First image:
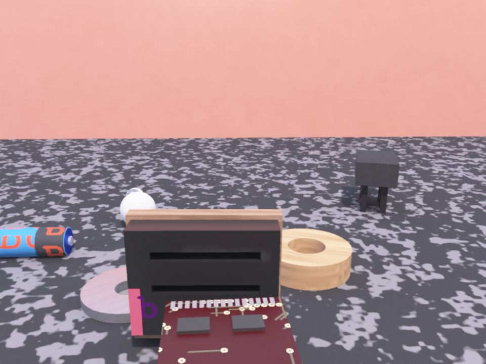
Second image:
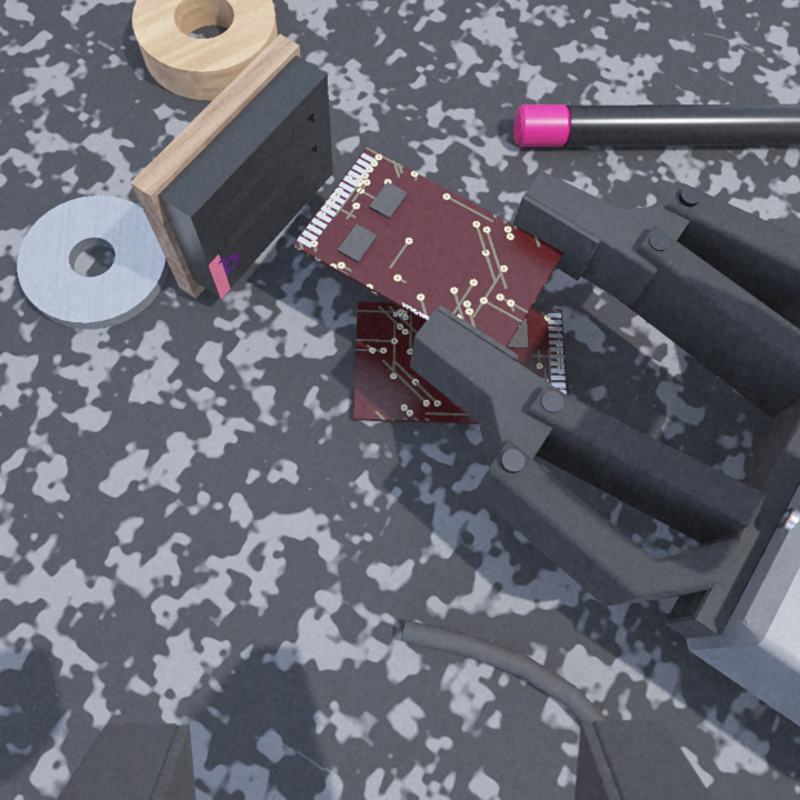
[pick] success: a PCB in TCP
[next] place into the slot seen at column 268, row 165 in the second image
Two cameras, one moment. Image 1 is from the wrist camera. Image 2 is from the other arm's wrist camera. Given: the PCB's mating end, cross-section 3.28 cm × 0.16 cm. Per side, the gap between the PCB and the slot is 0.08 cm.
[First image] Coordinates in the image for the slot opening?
[205, 257]
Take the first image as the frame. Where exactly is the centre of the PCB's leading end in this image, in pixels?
[224, 301]
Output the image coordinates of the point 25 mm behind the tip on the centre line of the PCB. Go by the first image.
[229, 360]
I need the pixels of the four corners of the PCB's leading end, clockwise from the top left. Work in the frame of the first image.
[166, 301], [280, 296], [280, 301], [166, 306]
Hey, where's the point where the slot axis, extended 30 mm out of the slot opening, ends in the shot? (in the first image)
[197, 312]
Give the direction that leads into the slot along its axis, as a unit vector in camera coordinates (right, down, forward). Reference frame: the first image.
[-0.02, -0.28, 0.96]
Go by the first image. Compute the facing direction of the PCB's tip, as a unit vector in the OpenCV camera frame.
[-0.09, -0.28, 0.95]
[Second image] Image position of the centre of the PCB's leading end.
[330, 195]
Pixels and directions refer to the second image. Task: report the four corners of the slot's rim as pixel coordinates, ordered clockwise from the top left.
[313, 112], [314, 122], [222, 221], [219, 212]
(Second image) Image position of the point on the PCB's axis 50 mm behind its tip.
[512, 295]
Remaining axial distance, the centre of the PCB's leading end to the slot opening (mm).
12.9 mm
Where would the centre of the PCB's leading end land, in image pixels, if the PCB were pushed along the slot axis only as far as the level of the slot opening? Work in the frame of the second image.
[288, 168]
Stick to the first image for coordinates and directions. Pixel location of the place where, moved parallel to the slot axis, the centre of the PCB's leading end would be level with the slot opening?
[225, 278]
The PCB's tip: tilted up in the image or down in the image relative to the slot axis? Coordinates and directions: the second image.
Down
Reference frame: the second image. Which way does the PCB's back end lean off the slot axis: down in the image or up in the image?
Up
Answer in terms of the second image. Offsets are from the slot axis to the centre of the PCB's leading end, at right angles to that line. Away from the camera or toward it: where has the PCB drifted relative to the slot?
Away from it
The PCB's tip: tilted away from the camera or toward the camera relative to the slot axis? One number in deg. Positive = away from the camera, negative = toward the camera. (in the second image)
-2
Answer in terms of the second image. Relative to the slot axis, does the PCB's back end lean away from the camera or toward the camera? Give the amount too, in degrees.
Away, 2 degrees
